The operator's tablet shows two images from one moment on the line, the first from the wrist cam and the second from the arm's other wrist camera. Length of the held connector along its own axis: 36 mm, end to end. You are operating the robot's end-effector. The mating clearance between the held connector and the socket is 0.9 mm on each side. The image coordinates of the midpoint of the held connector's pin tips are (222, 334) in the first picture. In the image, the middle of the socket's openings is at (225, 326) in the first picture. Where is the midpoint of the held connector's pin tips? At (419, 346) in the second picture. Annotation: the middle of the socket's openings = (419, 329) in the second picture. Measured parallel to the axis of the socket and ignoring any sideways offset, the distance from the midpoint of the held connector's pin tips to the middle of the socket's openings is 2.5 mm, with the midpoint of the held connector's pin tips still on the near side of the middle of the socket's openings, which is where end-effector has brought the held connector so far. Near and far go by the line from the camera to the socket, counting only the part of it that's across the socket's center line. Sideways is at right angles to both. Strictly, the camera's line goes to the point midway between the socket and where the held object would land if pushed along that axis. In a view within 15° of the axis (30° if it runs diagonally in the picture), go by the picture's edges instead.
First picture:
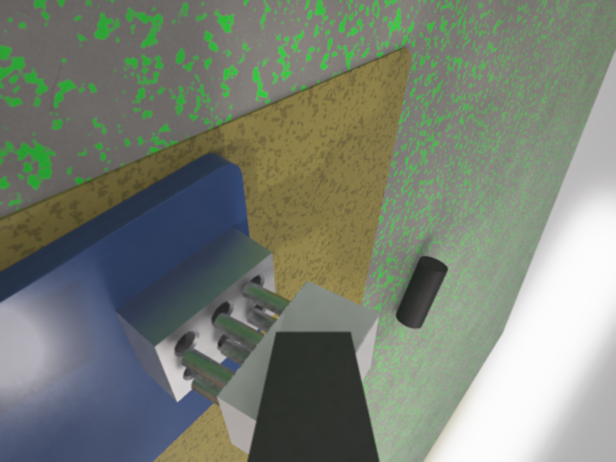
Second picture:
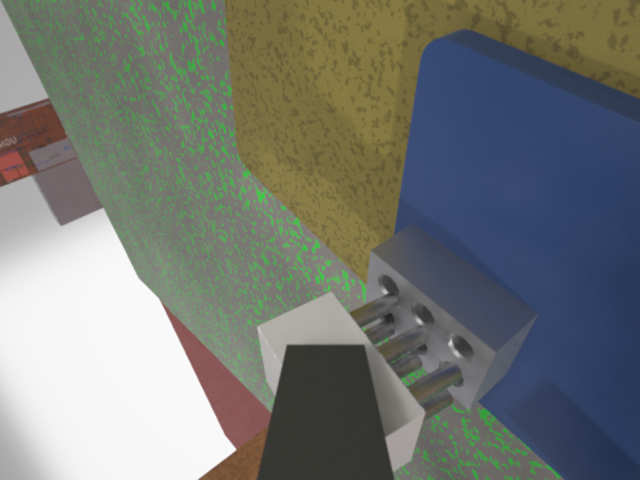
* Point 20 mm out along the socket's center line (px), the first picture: (278, 369)
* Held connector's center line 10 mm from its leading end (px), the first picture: (253, 351)
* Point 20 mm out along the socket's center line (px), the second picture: (362, 374)
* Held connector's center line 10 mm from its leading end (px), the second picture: (388, 364)
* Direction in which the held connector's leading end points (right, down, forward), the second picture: [0.86, -0.37, 0.36]
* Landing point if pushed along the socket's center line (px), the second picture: (426, 341)
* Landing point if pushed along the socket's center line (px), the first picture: (216, 329)
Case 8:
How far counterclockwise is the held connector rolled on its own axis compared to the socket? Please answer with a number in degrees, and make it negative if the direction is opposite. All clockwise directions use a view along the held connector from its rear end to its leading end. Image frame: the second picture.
1
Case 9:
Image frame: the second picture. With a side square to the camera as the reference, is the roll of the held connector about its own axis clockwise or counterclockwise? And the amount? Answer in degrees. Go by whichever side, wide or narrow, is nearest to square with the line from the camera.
Counterclockwise, 24°
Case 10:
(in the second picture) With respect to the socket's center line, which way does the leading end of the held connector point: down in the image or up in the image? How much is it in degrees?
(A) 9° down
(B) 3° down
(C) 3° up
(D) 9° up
A
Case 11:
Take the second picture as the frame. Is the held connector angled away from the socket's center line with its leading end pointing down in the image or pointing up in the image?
Down
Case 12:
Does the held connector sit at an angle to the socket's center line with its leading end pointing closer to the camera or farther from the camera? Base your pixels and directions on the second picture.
Closer
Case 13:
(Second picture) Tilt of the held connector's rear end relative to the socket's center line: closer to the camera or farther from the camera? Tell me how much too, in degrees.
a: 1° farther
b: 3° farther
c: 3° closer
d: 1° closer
b
